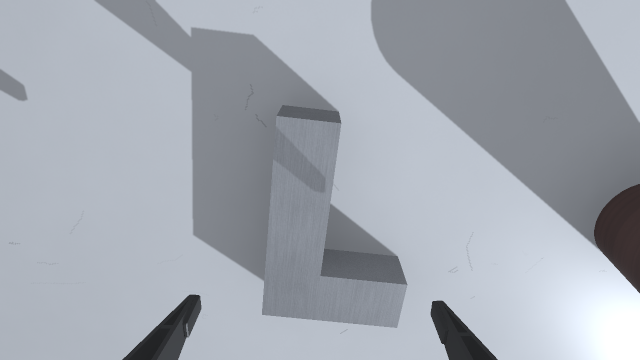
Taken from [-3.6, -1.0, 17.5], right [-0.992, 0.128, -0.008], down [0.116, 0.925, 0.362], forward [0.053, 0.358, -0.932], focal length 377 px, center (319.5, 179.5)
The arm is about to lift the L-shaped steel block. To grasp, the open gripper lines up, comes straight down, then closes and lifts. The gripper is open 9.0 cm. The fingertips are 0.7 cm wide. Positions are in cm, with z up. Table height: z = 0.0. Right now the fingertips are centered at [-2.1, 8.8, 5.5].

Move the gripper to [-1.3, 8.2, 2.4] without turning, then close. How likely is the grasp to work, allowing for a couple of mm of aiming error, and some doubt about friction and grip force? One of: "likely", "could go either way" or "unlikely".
could go either way
